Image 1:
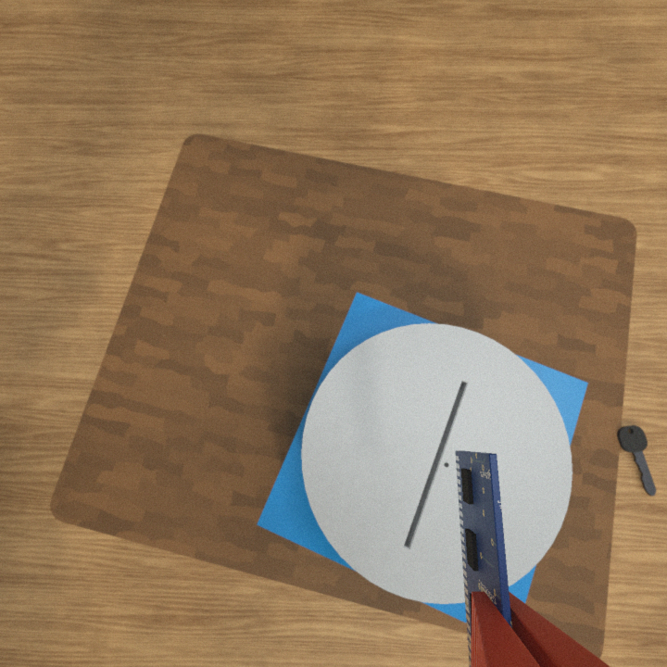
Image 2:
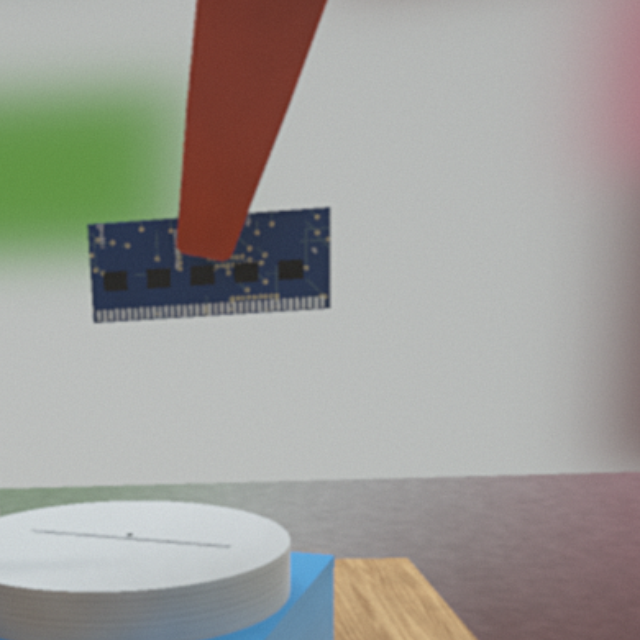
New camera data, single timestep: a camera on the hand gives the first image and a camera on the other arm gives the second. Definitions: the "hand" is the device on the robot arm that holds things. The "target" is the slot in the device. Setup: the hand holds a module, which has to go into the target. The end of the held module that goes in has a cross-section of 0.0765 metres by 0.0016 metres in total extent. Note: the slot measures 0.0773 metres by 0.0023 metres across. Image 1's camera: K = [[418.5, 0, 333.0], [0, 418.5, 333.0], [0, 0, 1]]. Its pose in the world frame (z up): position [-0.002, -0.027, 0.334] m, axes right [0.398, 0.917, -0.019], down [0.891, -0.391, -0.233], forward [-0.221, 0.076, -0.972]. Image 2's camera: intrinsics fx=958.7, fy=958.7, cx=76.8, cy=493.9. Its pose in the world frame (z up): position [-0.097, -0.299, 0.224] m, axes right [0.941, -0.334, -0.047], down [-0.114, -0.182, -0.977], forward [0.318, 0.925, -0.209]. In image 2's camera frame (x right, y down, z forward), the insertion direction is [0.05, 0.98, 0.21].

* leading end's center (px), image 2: x=210, y=315
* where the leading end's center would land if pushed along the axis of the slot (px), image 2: x=214, y=543
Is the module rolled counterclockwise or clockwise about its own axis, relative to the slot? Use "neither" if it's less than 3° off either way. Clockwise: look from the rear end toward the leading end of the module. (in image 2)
counterclockwise
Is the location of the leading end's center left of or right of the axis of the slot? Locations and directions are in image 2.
right
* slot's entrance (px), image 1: x=436, y=460
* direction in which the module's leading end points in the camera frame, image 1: [0.06, 0.25, 0.97]
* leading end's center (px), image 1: x=468, y=606
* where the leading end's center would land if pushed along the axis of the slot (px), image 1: x=416, y=535
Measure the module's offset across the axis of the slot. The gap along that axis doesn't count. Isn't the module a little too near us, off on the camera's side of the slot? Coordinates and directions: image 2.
Yes
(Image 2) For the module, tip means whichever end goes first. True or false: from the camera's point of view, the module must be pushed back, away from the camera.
True
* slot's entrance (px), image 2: x=124, y=538
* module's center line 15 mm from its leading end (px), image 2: x=209, y=268
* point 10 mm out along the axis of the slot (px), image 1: x=442, y=462
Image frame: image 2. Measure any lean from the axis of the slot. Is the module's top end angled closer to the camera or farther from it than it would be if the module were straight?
It's angled closer to the camera.
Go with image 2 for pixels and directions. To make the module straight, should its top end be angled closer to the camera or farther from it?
It should be angled farther from the camera.
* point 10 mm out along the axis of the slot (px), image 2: x=123, y=510
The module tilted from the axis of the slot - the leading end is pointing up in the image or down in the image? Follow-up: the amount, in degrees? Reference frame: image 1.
down, 1°
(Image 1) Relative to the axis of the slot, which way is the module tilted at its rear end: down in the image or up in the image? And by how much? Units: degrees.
up, 1°
